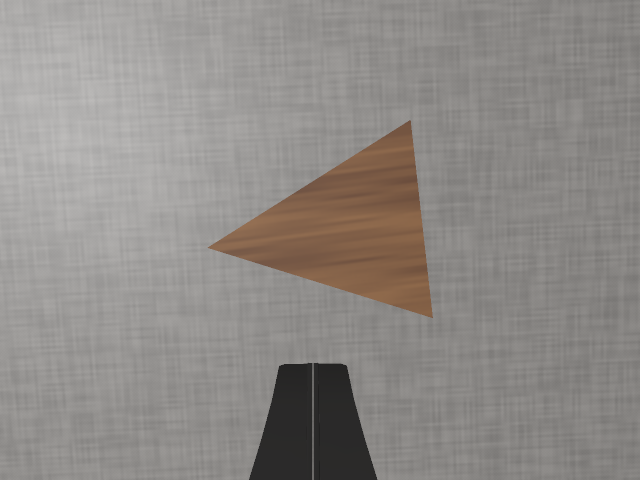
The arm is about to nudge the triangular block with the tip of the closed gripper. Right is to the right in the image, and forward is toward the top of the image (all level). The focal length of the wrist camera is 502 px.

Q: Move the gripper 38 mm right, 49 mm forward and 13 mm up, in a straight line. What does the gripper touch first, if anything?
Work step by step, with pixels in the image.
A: Path of the gripper's tip: [313, 369] to [503, 150]
Height above the table: 9 mm to 23 mm
After 21 mm, a finger hits the triangular block at [405, 300].
Answer: The triangular block

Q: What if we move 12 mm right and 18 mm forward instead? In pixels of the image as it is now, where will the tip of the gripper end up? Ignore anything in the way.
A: [364, 292]

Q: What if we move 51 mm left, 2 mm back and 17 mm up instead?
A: [54, 409]
